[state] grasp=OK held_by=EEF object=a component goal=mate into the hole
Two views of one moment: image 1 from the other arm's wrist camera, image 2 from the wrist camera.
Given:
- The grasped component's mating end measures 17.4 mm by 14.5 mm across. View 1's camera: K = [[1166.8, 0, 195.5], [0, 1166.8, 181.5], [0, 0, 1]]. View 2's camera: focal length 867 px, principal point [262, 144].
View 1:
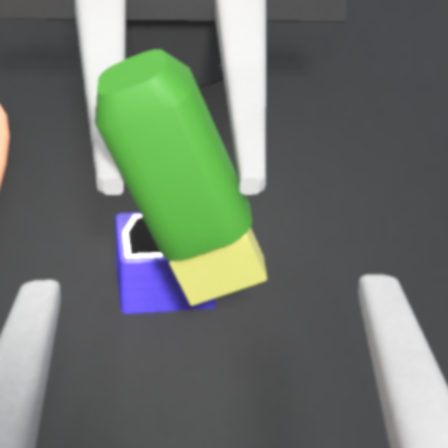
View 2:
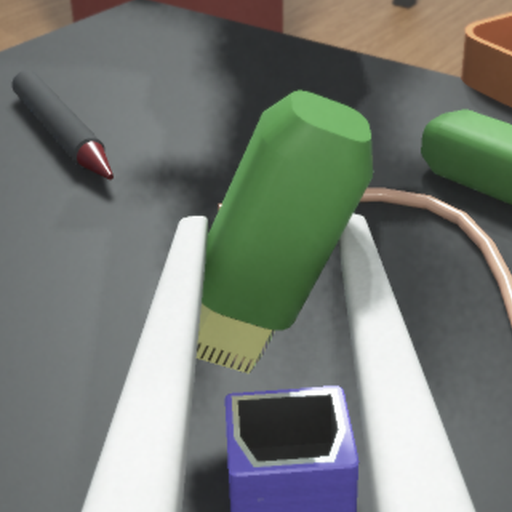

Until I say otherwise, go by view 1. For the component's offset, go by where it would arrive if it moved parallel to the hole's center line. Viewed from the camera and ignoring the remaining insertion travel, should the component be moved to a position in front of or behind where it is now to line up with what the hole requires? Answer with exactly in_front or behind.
behind
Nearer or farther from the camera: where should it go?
farther
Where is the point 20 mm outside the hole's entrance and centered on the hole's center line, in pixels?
[166, 162]
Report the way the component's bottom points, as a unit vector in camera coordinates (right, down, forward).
[0.36, 0.78, 0.52]
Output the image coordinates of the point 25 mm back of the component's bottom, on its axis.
[185, 185]
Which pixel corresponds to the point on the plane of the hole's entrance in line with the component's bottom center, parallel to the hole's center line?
[226, 285]
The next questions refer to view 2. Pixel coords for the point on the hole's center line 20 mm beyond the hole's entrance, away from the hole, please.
[288, 341]
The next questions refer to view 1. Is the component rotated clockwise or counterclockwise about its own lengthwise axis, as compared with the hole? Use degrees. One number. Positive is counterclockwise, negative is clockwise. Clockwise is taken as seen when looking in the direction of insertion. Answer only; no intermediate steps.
-4.4
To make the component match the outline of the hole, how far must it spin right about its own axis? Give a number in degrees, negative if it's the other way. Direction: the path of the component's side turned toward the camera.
4.4
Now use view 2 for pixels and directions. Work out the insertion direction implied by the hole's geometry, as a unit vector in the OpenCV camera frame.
[0.02, 0.88, 0.47]
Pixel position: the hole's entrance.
[288, 426]
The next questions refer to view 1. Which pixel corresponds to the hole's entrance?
[165, 234]
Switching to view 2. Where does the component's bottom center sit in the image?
[220, 340]
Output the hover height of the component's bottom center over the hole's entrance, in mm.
3
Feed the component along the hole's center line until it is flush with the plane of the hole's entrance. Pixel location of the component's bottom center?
[221, 353]
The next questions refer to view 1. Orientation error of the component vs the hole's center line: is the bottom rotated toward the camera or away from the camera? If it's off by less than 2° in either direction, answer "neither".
neither
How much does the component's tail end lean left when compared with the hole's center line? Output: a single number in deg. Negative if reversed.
22.9
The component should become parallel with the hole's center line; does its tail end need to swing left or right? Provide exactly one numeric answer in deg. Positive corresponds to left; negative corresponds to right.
-22.9
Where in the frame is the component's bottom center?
[227, 273]
